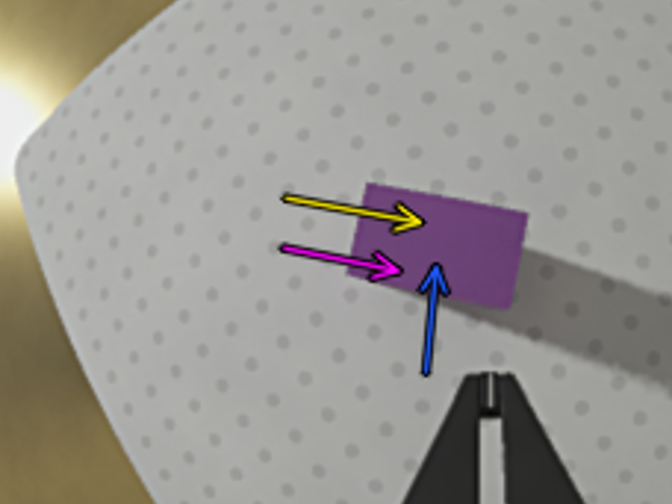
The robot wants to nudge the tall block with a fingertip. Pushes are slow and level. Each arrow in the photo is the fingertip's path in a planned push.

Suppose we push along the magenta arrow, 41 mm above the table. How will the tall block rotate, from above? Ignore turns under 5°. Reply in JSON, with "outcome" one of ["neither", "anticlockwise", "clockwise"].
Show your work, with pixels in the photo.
The push goes from (283, 248) to (397, 270).
In the photo, it goes mostly right.
The center of mass is at (445, 256).
The push's line passes below the center of mass.
Pushing right, below the center of mass, turns it counterclockwise.
Answer: {"outcome": "anticlockwise"}
